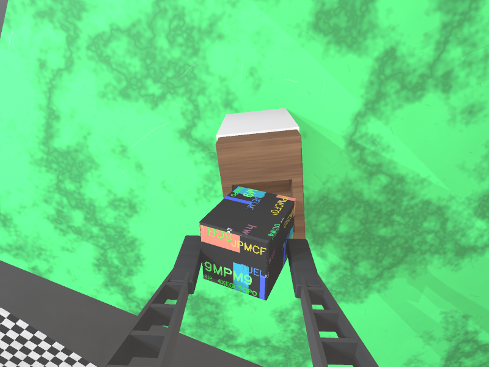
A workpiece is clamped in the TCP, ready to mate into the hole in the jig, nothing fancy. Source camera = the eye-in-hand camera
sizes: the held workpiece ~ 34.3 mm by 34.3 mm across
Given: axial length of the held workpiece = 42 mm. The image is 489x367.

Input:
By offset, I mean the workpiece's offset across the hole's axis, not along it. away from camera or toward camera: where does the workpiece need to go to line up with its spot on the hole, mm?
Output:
toward camera, 1 mm

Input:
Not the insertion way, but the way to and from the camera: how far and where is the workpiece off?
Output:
1 mm too far from the camera

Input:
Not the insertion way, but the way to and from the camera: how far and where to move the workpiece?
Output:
1 mm closer to the camera

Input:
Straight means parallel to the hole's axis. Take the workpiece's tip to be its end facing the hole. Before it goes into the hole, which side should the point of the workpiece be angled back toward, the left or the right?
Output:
It should be angled back toward the left.

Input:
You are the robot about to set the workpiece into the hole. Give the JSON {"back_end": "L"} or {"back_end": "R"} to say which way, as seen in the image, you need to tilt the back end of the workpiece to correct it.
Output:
{"back_end": "R"}

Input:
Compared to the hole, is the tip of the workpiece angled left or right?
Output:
Right.

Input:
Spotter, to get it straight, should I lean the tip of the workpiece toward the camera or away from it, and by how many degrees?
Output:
Away from the camera, 1.8°

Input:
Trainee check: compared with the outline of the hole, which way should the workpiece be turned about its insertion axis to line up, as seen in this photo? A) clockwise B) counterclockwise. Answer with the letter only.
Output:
B
